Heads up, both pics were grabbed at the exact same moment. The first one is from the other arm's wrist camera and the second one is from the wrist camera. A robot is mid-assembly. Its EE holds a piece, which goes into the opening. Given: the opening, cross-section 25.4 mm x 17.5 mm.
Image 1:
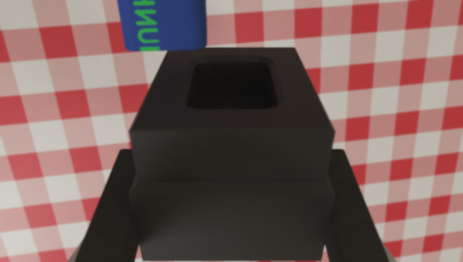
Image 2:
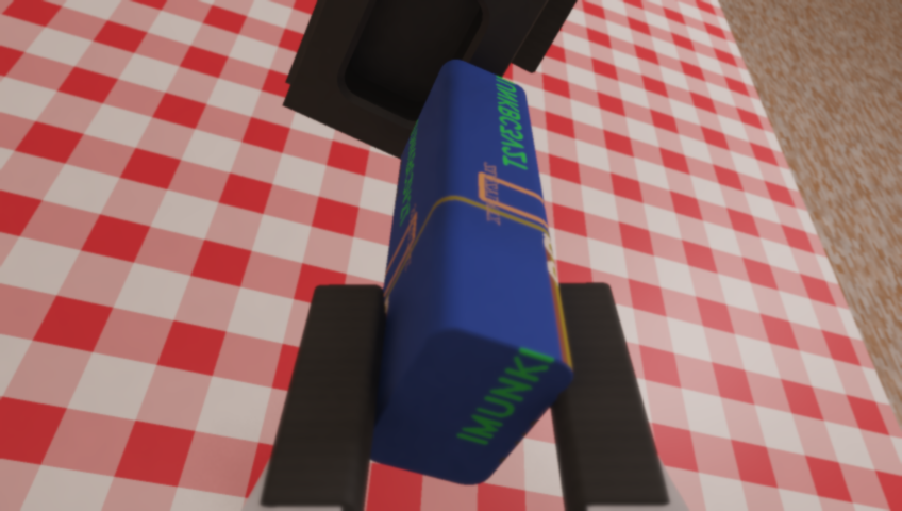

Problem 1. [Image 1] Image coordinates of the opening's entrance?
x=231, y=78
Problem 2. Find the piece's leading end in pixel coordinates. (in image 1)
x=170, y=34
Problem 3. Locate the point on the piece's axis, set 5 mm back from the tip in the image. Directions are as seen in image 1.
x=168, y=10
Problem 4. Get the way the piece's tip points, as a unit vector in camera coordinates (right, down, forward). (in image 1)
[0.01, 0.87, 0.50]
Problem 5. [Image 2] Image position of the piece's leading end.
x=461, y=130
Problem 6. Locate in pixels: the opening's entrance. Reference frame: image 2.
x=411, y=50
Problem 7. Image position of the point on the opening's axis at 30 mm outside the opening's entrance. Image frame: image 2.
x=399, y=129
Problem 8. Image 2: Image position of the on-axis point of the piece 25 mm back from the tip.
x=461, y=212
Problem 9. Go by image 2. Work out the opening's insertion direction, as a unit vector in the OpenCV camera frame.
[0.01, -0.60, 0.80]
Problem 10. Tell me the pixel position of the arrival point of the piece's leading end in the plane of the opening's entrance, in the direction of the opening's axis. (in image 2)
x=461, y=111
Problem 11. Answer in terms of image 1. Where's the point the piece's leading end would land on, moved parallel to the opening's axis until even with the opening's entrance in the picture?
x=173, y=67
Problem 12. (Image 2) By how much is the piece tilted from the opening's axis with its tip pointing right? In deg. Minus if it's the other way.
0
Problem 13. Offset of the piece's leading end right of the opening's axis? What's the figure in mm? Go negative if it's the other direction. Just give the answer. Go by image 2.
9.6
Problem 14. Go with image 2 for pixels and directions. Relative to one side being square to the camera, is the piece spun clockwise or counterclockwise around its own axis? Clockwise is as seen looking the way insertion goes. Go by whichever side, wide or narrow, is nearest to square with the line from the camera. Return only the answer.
clockwise
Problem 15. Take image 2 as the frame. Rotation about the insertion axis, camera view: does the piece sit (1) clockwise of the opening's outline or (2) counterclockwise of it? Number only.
2
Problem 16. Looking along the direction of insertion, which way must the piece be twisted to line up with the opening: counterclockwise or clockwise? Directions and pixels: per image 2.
clockwise
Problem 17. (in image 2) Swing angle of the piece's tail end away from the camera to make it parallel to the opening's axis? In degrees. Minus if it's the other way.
-2
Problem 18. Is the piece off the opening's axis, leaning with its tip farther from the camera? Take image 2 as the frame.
no
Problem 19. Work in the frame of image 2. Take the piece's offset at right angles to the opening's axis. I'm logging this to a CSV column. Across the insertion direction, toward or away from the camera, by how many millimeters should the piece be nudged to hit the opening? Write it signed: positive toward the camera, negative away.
10.7
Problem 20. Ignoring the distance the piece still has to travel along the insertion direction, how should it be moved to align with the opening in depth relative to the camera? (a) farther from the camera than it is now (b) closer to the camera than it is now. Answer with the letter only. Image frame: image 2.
b
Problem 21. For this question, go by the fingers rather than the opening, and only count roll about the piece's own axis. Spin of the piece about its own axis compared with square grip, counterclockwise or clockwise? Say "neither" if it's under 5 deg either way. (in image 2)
clockwise
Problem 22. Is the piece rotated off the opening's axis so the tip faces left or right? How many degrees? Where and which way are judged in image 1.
0 deg
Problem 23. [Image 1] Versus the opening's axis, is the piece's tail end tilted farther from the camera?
yes
